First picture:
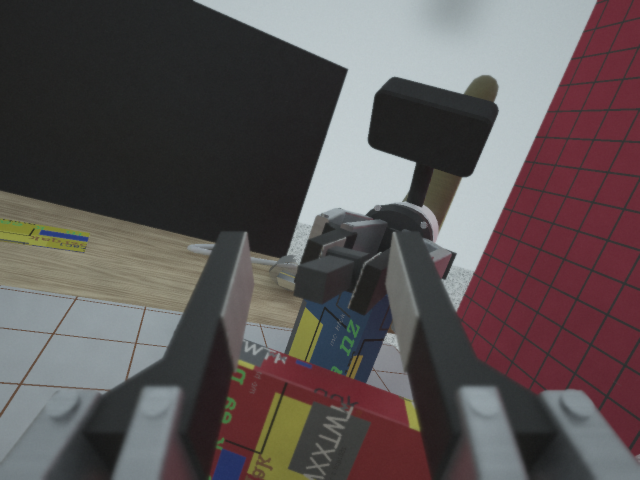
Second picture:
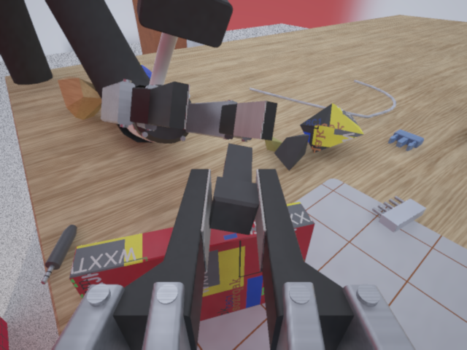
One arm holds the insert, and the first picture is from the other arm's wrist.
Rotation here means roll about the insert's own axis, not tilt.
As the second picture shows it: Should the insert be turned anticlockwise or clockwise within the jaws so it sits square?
Anticlockwise
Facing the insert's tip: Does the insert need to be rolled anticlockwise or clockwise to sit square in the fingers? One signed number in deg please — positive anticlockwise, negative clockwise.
-10
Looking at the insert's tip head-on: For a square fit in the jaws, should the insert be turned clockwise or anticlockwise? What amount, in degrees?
10° clockwise
